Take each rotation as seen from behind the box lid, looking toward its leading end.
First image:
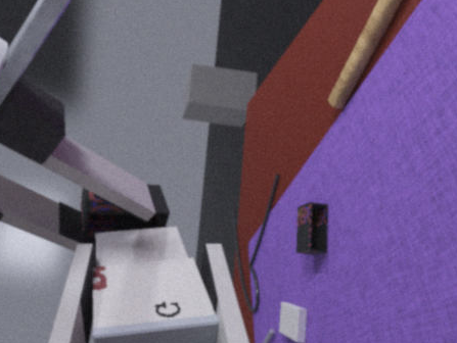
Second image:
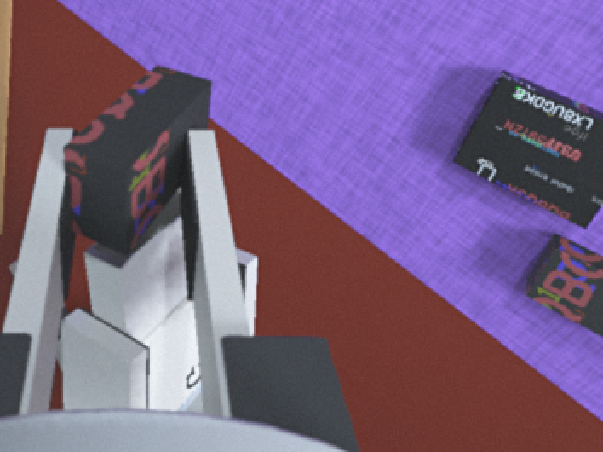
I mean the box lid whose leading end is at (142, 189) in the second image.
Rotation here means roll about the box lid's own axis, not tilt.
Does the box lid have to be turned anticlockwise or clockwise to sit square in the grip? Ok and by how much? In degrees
Anticlockwise, 30.3 degrees
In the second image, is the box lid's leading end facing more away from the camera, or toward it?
Away
